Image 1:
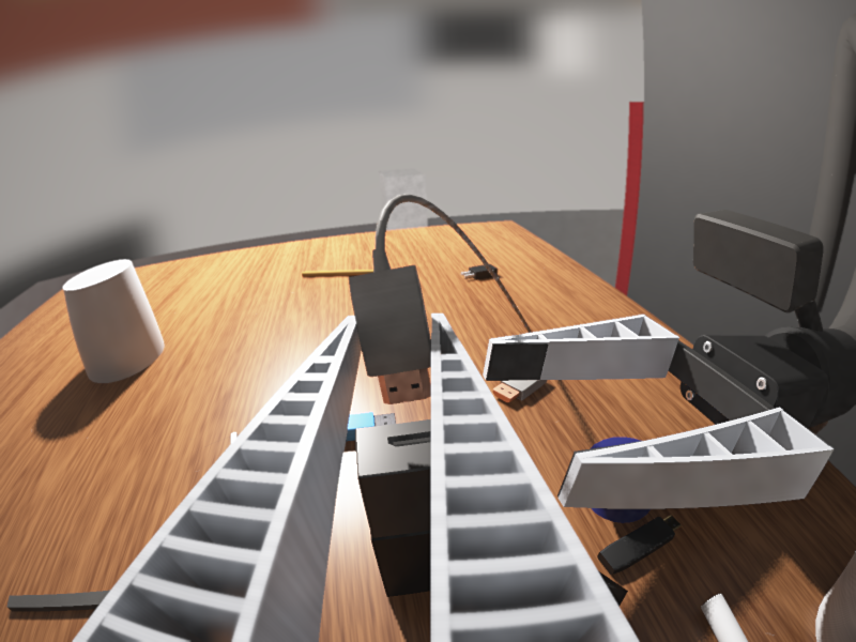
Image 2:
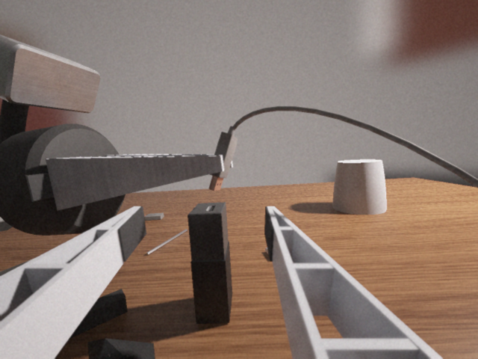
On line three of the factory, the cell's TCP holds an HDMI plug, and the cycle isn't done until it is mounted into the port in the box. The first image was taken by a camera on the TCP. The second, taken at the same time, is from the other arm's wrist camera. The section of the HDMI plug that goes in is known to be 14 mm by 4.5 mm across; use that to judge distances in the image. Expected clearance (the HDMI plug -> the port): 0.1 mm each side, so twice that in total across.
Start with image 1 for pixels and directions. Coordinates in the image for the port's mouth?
(412, 439)
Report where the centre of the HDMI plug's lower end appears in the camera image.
(408, 399)
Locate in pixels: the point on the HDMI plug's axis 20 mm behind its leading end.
(393, 330)
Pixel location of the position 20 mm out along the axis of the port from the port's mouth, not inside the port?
(407, 383)
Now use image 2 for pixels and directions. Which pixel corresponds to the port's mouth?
(210, 208)
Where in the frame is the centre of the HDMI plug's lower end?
(214, 189)
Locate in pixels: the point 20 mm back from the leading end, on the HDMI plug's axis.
(222, 160)
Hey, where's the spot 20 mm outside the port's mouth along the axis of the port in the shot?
(208, 178)
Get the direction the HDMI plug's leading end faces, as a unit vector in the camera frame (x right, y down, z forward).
[-0.29, 0.96, 0.05]
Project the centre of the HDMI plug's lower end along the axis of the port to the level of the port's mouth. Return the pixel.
(215, 208)
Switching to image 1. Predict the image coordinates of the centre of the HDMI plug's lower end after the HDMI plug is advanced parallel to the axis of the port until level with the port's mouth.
(411, 432)
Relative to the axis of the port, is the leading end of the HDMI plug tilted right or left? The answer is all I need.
Right
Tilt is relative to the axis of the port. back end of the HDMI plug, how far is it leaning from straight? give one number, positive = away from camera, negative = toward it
+20°
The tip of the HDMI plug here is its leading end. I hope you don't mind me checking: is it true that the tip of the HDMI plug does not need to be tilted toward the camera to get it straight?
Yes
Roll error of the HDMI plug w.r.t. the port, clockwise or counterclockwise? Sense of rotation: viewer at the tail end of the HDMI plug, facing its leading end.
Clockwise
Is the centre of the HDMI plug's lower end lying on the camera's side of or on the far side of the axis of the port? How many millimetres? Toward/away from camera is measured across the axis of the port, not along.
3 mm to the far side
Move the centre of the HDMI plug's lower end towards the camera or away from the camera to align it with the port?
Towards
